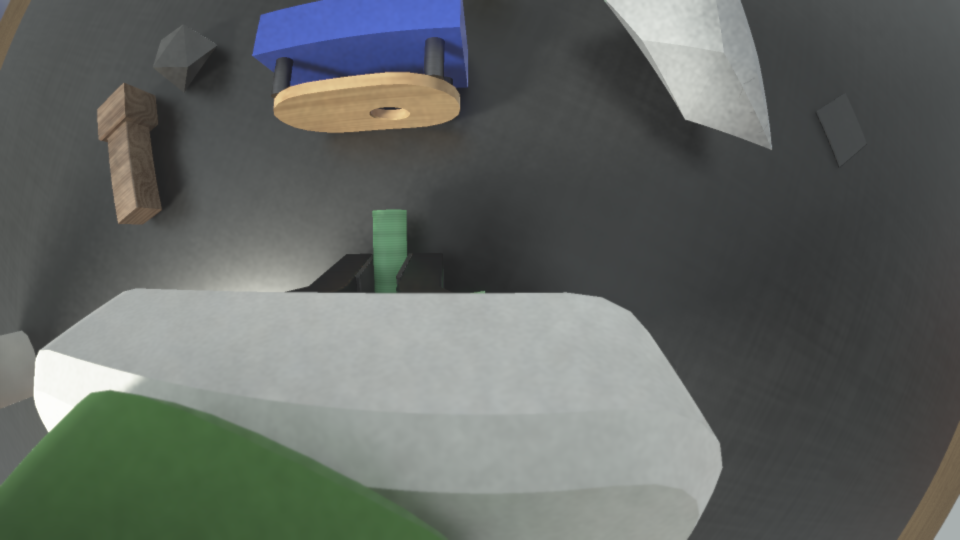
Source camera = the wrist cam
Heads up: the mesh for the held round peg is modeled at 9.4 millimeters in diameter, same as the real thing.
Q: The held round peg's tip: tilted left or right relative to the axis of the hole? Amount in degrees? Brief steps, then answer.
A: Tip at [389, 210]
20 mm back along its center line: [391, 282]
If it were straight, that would be at [390, 283]
The difference has a component of 0.9 px right
At about 3.58 px/mm, that's 0.9 / 3.58 = 0.3 mm
Its back end leans asin(0.3 / 20) = 1° that way, so its tip points left
Final answer: left, 1°
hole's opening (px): [389, 113]
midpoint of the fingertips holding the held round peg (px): [395, 285]
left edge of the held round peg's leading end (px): [372, 210]
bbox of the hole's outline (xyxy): [370, 107, 408, 119]
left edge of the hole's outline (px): [370, 113]
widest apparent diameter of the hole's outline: 37 px
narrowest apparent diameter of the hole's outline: 12 px
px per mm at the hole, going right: 3.5
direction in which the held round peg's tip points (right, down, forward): [-0.01, -0.99, -0.10]
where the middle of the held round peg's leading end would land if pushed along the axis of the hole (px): [391, 113]
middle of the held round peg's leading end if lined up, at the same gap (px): [387, 210]
